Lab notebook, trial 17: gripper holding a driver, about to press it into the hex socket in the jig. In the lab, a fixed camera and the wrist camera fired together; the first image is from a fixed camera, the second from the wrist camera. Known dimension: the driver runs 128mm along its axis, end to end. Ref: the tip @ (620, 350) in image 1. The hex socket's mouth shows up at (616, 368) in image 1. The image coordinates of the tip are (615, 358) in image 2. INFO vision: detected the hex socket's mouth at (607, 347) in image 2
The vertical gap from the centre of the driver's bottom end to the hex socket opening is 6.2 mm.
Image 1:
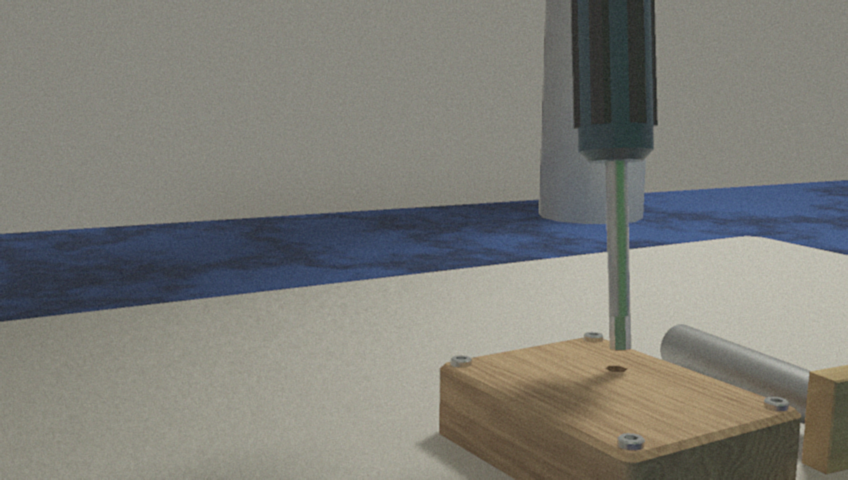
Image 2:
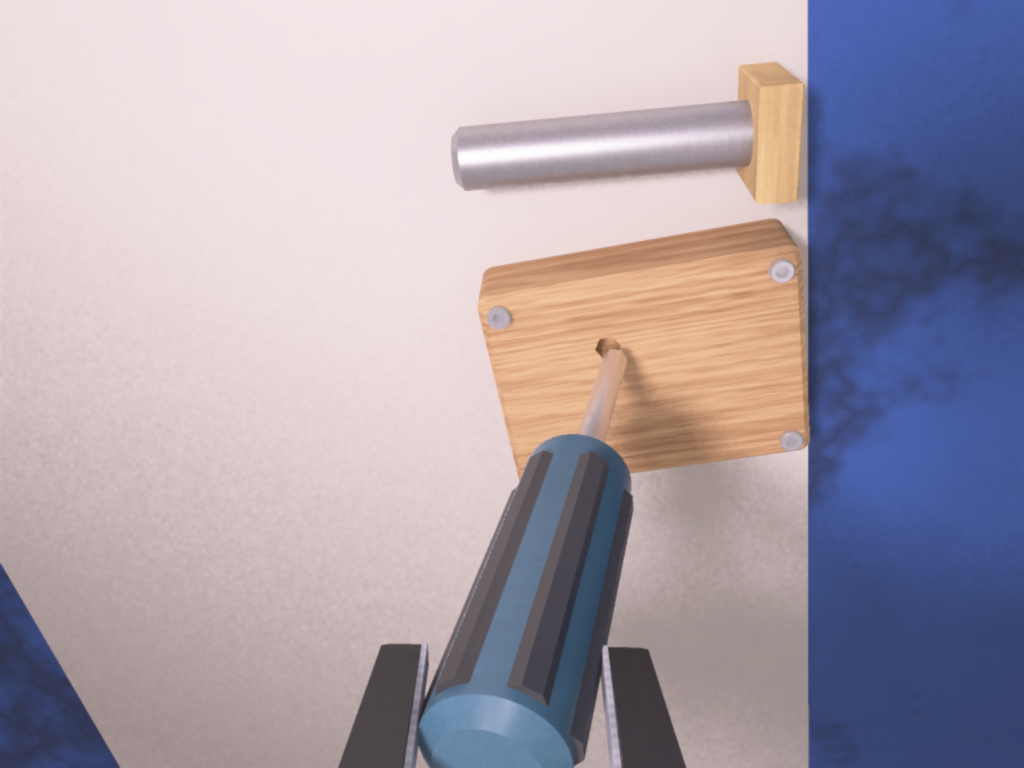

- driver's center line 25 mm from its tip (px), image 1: (618, 264)
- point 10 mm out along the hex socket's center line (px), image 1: (617, 335)
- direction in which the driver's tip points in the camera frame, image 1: [0.02, 1.00, 0.00]
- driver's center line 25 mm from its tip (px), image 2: (601, 404)
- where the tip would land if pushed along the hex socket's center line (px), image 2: (613, 347)
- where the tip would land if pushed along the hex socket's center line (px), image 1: (619, 370)

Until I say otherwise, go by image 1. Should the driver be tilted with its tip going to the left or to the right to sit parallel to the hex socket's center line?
left

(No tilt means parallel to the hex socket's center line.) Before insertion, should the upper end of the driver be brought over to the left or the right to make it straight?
right

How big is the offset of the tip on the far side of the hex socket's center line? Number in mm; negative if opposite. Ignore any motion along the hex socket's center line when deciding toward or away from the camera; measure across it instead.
-1.3

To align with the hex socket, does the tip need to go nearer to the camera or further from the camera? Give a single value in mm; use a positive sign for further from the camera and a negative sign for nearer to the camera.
+1.3

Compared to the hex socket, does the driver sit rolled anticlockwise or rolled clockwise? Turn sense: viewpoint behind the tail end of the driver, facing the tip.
clockwise

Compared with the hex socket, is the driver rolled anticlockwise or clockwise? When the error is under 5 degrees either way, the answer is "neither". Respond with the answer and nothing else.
clockwise

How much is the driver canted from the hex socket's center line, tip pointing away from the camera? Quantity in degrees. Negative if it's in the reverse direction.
-10

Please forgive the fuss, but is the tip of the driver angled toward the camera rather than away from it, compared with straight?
Yes

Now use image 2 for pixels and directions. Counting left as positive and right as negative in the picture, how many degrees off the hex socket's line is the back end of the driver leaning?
10°
